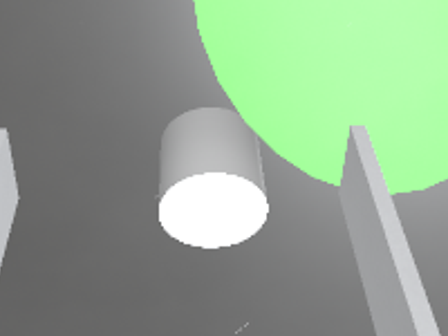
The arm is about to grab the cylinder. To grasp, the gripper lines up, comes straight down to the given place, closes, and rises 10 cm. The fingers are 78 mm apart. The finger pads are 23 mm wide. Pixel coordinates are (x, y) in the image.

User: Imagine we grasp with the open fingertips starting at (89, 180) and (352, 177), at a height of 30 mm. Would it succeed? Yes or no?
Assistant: No
